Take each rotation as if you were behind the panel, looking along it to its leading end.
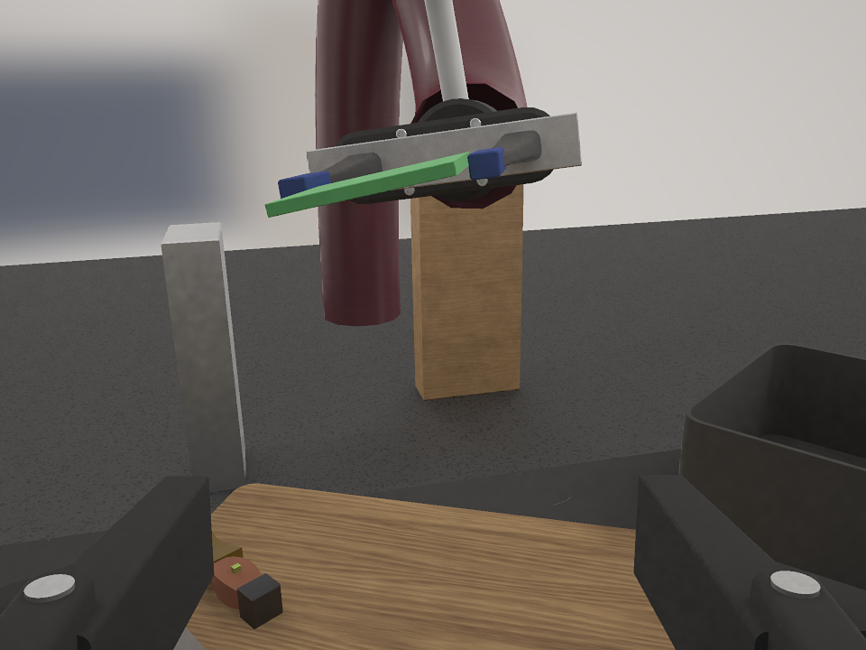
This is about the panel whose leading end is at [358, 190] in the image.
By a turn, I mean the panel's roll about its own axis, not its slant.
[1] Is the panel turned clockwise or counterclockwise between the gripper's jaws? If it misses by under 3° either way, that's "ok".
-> clockwise
